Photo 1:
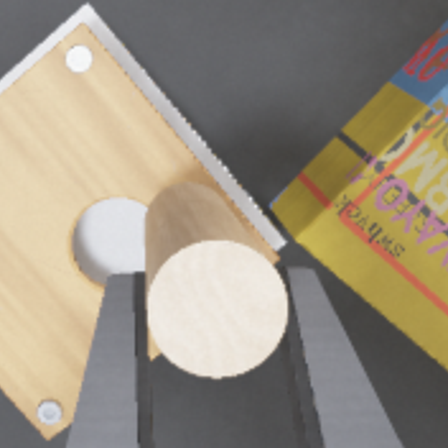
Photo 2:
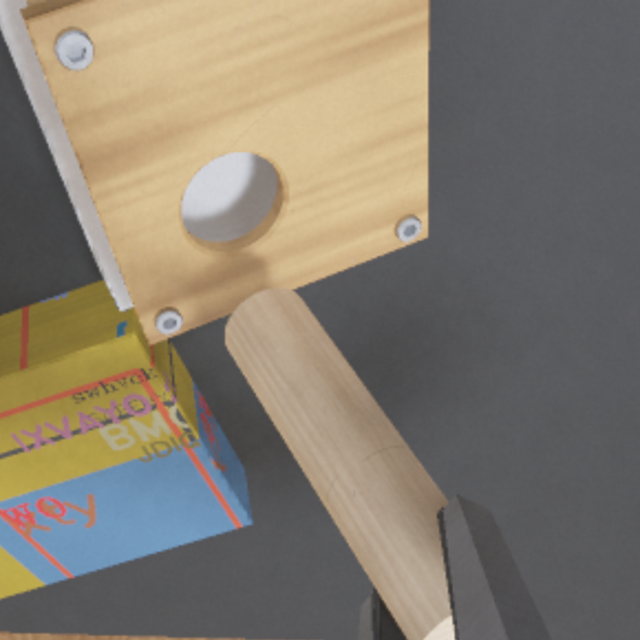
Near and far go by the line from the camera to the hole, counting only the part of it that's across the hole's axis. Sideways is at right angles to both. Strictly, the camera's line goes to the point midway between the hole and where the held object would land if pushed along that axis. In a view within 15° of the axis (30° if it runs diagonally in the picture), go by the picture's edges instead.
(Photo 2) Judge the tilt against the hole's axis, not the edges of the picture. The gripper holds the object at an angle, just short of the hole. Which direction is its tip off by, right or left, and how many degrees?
Left, 3 degrees
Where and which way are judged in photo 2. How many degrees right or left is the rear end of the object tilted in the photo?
3° right.
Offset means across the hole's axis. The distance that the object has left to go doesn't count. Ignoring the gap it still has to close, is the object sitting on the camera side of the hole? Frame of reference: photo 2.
No
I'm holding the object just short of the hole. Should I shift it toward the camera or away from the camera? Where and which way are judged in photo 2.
I should shift it toward the camera.
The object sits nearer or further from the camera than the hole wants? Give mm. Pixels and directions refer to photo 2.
Further, 14.7 mm.
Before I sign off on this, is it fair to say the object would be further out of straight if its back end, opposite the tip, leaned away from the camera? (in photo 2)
Yes
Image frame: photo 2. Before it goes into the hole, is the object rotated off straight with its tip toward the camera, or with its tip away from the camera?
It's rotated with its tip toward the camera.
